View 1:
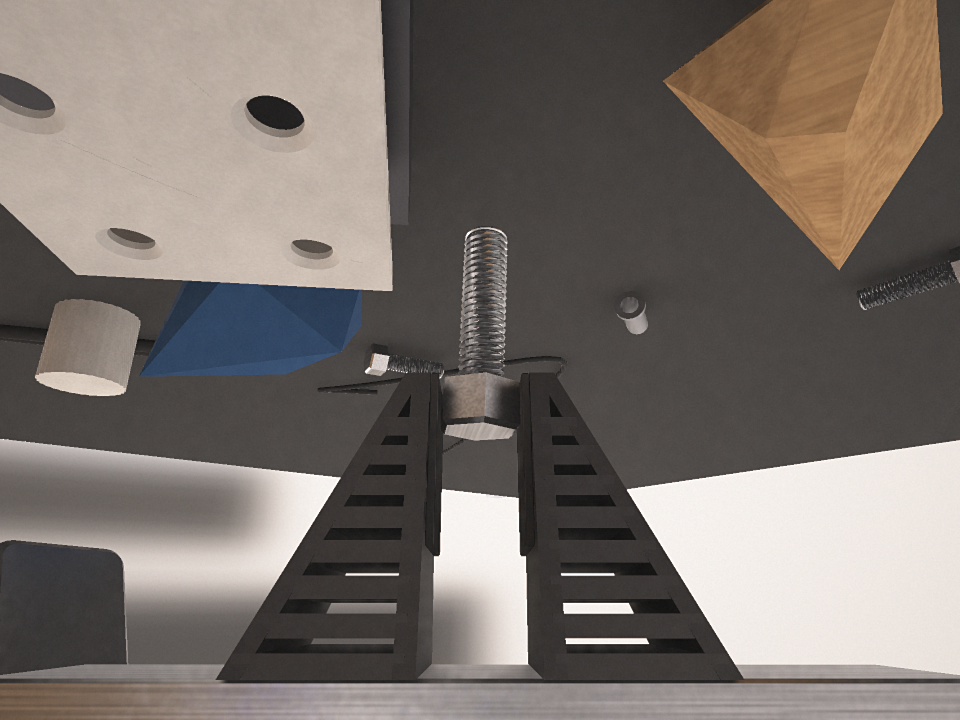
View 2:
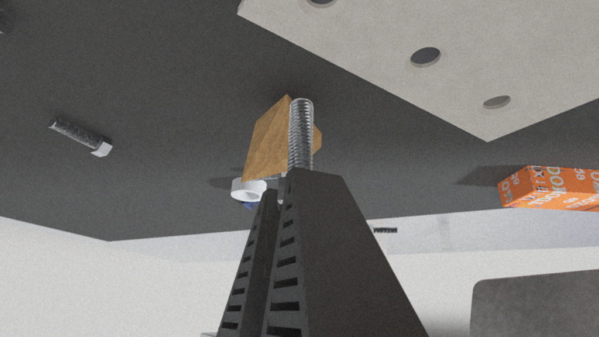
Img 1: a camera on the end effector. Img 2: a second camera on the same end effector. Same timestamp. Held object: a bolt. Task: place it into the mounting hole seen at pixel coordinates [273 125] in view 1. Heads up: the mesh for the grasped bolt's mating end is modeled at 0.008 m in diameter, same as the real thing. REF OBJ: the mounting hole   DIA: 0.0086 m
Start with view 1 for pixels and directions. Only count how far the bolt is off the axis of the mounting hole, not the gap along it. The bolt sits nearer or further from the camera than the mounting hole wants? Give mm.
Further, 18.4 mm.
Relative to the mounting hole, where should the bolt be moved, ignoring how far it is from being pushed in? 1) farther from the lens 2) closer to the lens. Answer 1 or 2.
2
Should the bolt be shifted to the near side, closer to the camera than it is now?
Yes
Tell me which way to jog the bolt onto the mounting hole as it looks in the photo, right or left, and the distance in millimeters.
Left, 35.7 millimeters
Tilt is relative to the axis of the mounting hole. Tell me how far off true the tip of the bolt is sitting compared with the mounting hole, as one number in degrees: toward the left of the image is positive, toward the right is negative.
-2°
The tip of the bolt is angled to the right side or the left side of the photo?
It is angled to the right side.
